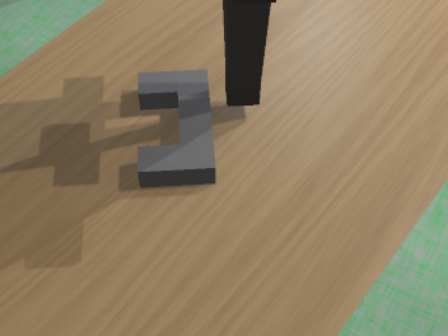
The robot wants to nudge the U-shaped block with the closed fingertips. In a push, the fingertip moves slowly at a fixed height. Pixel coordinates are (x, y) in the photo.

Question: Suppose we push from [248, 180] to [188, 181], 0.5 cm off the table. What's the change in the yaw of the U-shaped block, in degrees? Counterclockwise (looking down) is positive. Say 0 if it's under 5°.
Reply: -22
